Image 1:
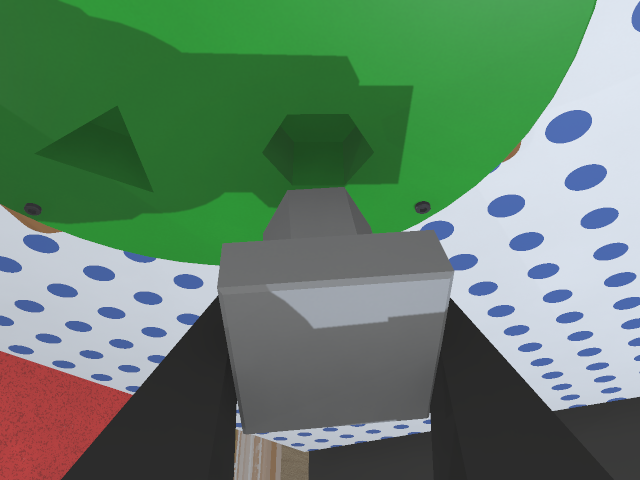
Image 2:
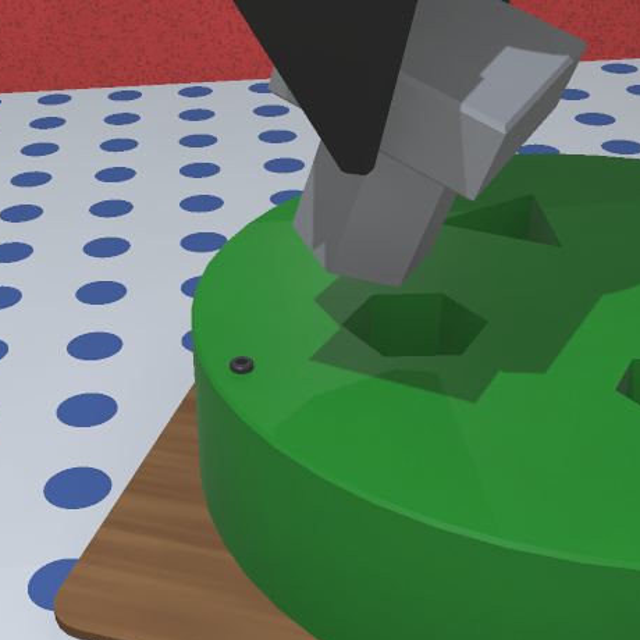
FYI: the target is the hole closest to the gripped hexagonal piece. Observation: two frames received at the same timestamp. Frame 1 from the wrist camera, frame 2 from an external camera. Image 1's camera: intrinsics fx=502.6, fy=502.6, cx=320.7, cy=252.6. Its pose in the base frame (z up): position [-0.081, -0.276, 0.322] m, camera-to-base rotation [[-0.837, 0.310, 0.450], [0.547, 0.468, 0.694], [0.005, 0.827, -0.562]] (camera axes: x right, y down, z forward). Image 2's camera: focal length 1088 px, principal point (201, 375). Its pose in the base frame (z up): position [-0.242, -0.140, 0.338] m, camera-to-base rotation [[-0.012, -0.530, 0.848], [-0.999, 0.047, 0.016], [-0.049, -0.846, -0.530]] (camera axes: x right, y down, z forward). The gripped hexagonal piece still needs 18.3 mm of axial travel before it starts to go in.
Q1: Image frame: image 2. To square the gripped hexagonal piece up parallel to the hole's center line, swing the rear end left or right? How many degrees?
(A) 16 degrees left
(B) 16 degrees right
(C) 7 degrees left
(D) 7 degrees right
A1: A
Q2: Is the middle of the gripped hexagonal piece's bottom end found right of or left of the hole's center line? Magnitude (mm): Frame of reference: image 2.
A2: Left, 13.0 mm
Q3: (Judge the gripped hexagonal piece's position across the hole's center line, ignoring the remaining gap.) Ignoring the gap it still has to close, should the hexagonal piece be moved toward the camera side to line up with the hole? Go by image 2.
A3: Yes
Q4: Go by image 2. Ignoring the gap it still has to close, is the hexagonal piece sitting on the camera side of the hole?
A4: No
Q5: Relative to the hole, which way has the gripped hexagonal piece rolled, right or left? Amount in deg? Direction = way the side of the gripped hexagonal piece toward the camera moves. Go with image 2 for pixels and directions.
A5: 0 degrees
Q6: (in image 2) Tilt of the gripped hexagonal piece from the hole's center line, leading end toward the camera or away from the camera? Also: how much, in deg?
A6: Away, 13 degrees
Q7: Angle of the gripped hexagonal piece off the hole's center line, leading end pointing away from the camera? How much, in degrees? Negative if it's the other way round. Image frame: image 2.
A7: 13
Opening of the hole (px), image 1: (318, 152)
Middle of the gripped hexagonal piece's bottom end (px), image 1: (317, 229)
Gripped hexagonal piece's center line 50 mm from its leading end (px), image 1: (335, 351)
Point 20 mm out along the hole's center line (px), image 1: (318, 204)
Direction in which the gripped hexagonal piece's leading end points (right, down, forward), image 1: [-0.09, -0.58, 0.81]
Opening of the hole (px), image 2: (414, 323)
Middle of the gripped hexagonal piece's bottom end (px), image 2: (361, 239)
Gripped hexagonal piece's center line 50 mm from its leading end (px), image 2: (438, 46)
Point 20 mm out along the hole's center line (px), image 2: (419, 244)
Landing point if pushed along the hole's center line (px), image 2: (358, 308)
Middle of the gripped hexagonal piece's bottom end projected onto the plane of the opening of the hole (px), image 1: (317, 184)
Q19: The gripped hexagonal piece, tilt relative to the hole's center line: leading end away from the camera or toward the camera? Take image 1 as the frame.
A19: Away
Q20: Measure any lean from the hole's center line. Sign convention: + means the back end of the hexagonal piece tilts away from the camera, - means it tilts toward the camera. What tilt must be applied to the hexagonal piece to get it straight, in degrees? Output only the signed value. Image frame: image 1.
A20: +20
